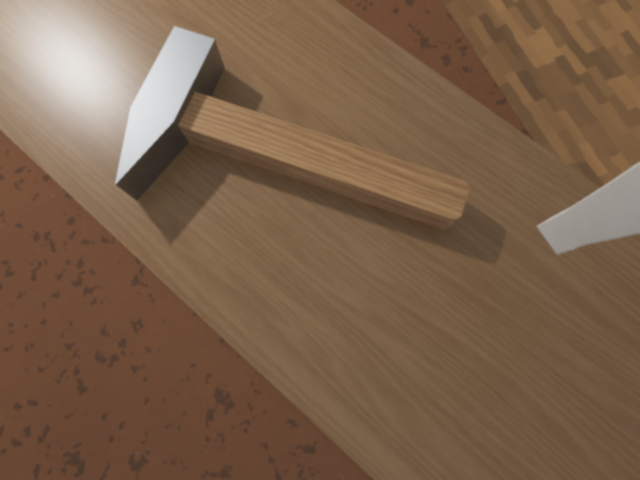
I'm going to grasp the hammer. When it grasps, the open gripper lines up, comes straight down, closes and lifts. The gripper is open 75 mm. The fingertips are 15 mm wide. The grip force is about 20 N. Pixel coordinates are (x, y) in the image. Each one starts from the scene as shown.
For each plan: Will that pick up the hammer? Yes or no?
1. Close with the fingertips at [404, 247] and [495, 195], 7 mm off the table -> No
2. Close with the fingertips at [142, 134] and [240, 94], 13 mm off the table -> No
